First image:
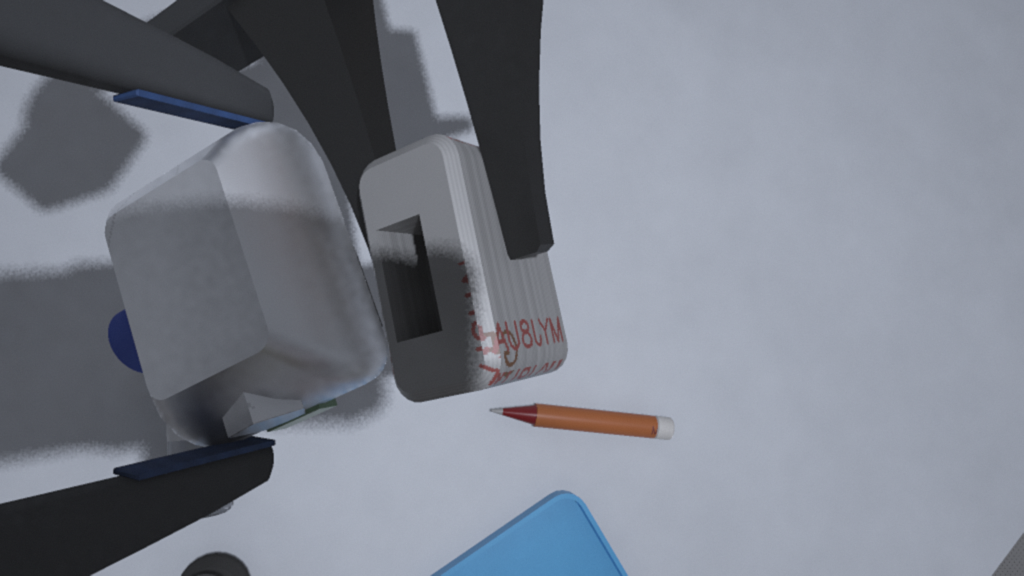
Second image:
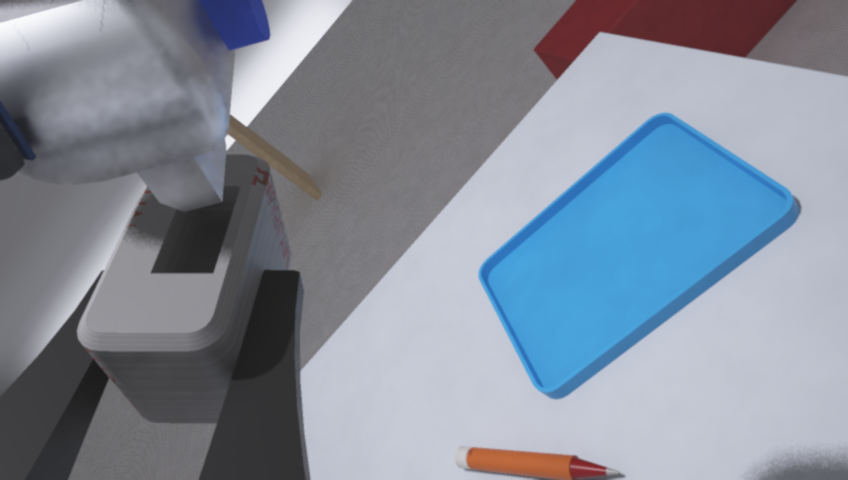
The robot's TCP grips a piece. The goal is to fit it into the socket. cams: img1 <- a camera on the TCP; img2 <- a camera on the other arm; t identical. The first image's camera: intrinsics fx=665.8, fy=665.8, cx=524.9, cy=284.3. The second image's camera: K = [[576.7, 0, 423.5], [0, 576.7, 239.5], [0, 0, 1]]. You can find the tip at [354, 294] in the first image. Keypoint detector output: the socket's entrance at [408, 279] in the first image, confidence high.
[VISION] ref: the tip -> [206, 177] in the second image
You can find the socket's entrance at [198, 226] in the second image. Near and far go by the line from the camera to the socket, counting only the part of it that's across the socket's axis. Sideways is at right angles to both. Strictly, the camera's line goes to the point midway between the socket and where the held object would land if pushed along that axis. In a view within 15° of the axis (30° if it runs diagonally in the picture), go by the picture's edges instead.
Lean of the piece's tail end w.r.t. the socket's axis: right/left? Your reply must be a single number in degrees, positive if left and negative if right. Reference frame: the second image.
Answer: 10
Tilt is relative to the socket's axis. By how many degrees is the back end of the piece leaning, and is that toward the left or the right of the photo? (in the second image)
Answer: 10°, toward the left.
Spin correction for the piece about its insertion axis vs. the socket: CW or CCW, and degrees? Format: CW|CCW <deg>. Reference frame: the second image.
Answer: CW 11
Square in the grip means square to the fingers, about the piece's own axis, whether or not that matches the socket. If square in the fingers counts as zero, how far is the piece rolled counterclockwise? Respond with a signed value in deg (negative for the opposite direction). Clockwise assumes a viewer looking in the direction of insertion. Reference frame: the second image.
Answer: 24
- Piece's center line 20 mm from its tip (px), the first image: [263, 286]
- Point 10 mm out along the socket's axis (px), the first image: [365, 278]
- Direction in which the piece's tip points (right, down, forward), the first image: [0.33, 0.06, 0.94]
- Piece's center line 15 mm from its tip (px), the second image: [154, 97]
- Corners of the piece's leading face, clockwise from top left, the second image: [192, 156], [226, 147], [222, 201], [184, 211]
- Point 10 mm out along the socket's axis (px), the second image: [179, 181]
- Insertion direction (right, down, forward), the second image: [0.00, 0.66, 0.75]
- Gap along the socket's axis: 9 mm
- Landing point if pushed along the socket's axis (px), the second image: [222, 219]
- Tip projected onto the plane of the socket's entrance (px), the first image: [393, 293]
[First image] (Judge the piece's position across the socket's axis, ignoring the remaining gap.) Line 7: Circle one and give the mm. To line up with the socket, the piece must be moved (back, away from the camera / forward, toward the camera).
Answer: Forward, toward the camera, 3 mm
